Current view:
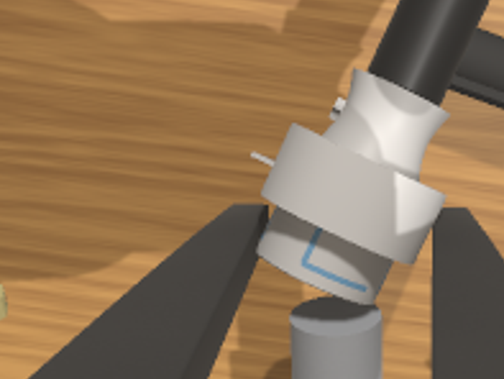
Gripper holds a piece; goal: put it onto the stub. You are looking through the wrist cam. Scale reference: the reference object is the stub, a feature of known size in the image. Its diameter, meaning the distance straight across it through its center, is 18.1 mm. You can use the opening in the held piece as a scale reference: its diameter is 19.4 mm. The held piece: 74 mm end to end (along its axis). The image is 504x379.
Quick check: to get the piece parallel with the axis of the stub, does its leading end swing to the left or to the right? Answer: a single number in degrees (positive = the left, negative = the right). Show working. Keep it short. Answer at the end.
Leading end at [314, 277]
50 mm back along its center line: [422, 47]
If it were straight, that would be at [307, 23]
The difference has a component of 117.5 px to the right
At about 5.31 px/mm, that's 117.5 / 5.31 = 22.1 mm
Its back end leans asin(22.1 / 50) = 26° that way, so its leading end points to the left
Answer: -26
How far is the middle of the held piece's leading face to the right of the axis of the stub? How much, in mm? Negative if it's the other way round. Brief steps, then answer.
Leading end at [314, 277], stub at [335, 315]
Gap along the axis ≈ 6.4 mm
Pushed straight on, it lands at [315, 306]
Its miss has a component of 20.2 px to the left
Scale that way ≈ 5.05 px/mm
Offset = 20.2 / 5.05 = 4.0 mm
Answer: -4.0
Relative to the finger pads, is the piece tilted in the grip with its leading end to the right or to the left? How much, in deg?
left, 24°
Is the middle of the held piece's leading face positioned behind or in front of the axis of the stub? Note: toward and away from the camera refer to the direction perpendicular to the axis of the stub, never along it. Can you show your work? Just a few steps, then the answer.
Leading end at [314, 277], stub at [335, 315]
Gap along the axis ≈ 6.4 mm
Pushed straight on, it lands at [315, 306]
Its miss has a component of 8.9 px away from the viewer
Scale that way ≈ 2.21 px/mm
Offset = 8.9 / 2.21 = 4.0 mm
Answer: behind
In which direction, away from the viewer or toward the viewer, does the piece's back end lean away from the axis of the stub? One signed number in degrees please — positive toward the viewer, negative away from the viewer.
-15
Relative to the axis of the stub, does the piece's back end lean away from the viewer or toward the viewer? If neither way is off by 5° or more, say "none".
away
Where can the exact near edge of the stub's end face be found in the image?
[336, 336]
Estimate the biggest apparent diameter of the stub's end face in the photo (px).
92 px
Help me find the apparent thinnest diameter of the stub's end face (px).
41 px
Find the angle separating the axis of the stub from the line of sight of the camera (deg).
64°
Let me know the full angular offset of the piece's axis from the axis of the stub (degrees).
30°
